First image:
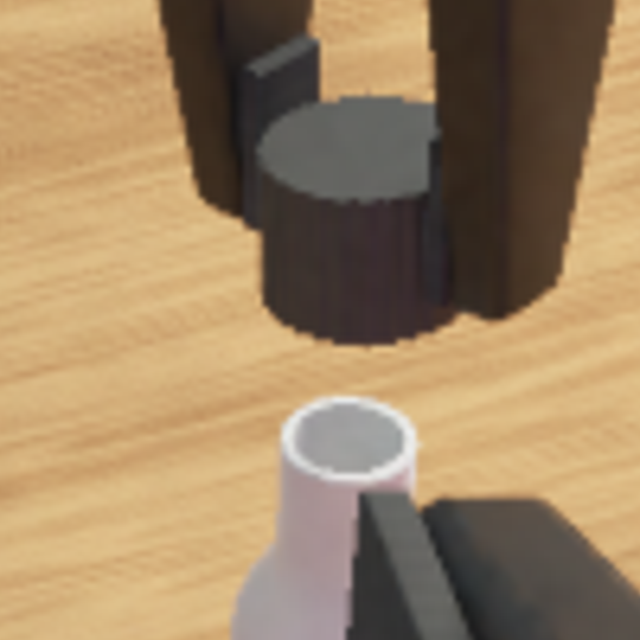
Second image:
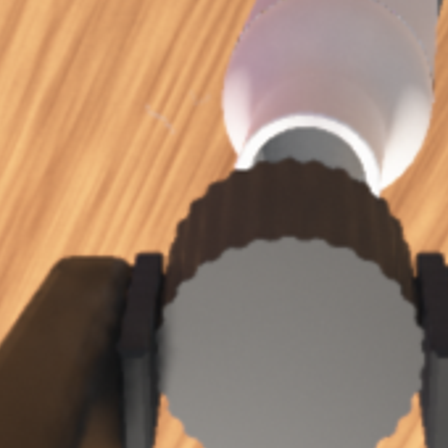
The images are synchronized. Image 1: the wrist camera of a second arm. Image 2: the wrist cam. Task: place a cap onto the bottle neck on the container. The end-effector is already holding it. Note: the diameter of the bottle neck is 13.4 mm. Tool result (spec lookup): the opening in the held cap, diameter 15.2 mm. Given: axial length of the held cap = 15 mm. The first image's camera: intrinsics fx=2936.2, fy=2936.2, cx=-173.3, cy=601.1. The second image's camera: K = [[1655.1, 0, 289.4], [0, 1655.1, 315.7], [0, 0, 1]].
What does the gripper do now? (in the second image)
Swing the cap's back end 6° to the left, pivoting on its leading end. Shift the cap 1 mm toward the viewer. Then push it straight on.
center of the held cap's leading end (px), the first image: (366, 290)
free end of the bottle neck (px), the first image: (348, 438)
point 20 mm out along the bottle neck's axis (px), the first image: (358, 274)
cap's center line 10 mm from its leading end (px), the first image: (367, 198)
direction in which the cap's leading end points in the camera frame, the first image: [0.11, 0.79, 0.60]
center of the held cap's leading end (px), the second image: (289, 271)
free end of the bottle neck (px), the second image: (307, 183)
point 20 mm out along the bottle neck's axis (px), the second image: (286, 269)
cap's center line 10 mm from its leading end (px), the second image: (289, 327)
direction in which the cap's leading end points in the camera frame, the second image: [0.00, -0.45, 0.89]
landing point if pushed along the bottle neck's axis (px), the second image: (307, 197)
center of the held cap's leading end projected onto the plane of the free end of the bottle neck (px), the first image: (357, 431)
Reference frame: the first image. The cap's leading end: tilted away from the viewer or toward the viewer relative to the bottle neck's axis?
toward
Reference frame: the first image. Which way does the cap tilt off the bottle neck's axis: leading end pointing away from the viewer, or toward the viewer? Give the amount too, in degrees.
5° toward
